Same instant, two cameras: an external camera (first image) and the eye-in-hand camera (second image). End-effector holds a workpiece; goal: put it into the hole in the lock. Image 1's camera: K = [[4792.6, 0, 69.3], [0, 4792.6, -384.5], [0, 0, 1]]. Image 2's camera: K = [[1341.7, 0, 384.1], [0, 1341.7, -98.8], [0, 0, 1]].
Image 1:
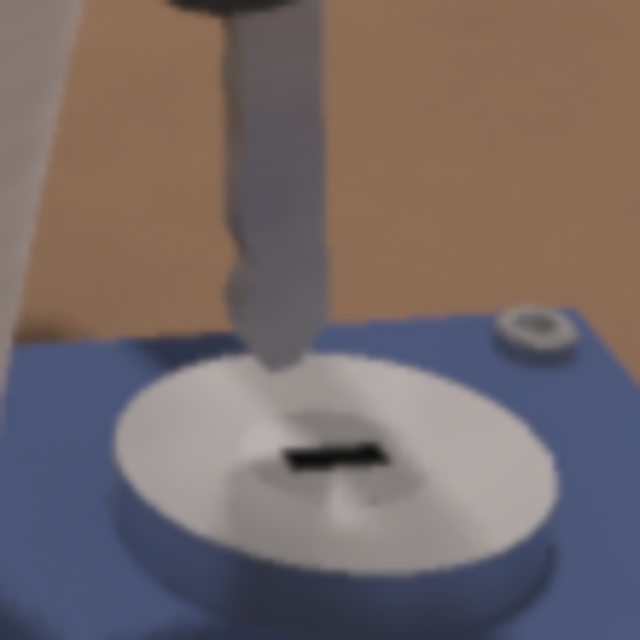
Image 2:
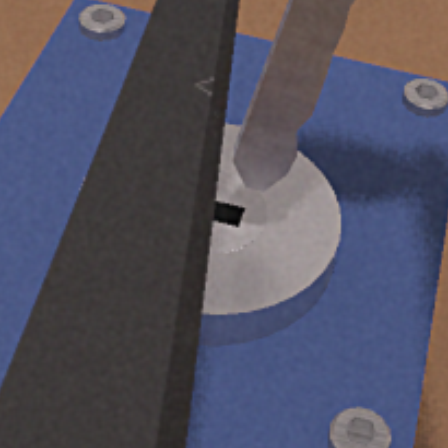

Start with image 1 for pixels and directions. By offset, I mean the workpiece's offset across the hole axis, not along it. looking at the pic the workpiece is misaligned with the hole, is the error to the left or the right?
to the left
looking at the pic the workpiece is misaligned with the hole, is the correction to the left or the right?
to the right
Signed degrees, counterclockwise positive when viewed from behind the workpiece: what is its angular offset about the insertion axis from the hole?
+9
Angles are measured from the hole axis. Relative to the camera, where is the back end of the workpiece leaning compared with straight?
Toward the camera
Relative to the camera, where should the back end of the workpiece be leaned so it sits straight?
Away from the camera
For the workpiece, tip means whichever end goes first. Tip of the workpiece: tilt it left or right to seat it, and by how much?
Left by 6°
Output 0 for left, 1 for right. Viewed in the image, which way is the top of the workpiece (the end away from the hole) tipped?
0
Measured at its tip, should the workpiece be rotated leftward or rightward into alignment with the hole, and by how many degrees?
Leftward, 6°
